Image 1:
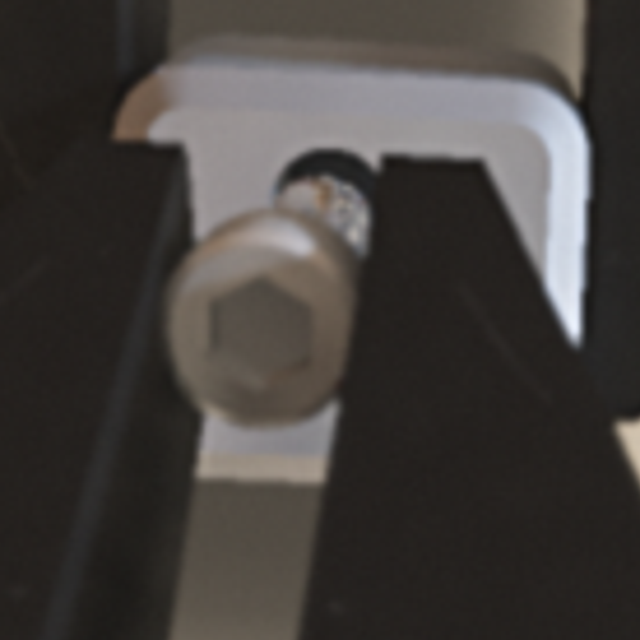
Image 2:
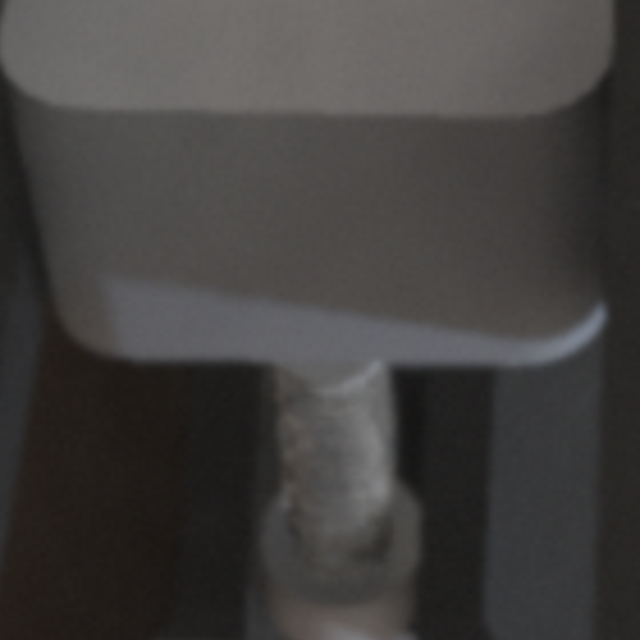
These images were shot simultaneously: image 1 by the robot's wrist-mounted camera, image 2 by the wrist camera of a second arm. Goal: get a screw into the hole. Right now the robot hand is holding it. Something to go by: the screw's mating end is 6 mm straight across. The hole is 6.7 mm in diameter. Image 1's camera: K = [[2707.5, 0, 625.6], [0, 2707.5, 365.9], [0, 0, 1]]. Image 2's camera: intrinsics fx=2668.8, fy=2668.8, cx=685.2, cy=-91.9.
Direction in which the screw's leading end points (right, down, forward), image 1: [0.00, -0.23, 0.97]
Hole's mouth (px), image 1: [329, 206]

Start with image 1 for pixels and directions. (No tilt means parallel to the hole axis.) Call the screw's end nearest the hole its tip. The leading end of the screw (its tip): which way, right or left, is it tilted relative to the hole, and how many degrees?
Right, 2°
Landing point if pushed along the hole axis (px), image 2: [321, 260]
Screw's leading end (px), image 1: [319, 229]
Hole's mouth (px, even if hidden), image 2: [321, 263]

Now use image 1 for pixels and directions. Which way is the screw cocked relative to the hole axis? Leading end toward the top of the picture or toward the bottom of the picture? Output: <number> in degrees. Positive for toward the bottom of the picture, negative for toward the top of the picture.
-1
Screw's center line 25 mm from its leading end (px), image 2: [345, 584]
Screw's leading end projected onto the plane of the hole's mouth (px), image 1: [328, 209]
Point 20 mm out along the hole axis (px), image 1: [301, 270]
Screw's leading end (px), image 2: [330, 340]
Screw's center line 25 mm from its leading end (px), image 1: [261, 331]
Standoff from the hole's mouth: 6.8 mm
